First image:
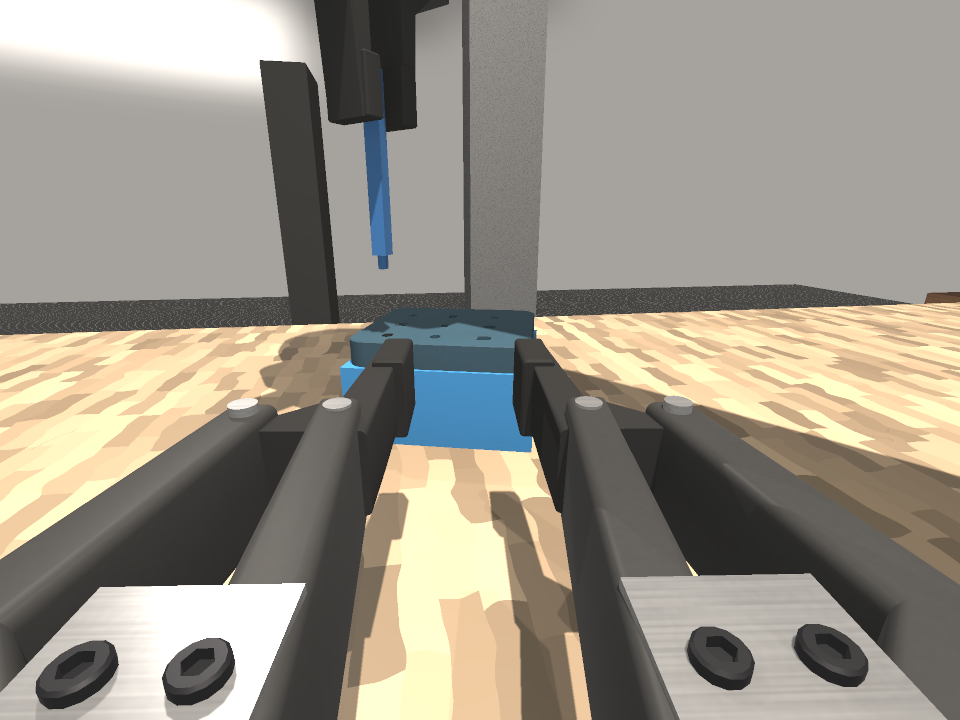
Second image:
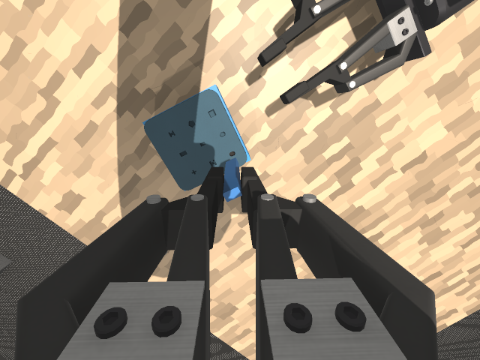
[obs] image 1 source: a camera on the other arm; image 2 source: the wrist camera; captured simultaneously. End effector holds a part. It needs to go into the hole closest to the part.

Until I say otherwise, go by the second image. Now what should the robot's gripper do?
It's lined up and straight, so push it straight in.
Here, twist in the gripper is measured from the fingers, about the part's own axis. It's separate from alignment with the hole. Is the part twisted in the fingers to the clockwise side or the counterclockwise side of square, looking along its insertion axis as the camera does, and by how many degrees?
the counterclockwise side, 26 degrees
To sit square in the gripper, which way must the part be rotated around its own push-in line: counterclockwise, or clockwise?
It must be rotated clockwise, by 26 degrees.
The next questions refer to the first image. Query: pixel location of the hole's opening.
[387, 335]
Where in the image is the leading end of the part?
[383, 268]
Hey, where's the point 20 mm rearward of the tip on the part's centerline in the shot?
[380, 211]
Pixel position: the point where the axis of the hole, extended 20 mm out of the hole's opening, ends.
[384, 283]
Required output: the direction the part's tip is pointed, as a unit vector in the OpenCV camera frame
[0.00, 0.95, 0.30]
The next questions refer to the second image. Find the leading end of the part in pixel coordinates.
[232, 161]
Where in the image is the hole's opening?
[232, 153]
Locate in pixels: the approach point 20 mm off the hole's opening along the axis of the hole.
[232, 159]
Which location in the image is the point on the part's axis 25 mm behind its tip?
[232, 170]
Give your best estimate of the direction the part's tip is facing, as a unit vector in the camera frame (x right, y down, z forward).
[-0.03, -0.33, 0.94]
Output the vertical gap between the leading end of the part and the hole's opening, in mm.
25.3 mm
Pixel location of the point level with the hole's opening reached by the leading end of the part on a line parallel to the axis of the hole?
[232, 153]
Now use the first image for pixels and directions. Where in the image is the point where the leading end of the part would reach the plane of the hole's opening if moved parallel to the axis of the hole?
[387, 335]
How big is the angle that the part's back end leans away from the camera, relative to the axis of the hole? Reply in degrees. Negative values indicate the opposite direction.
0
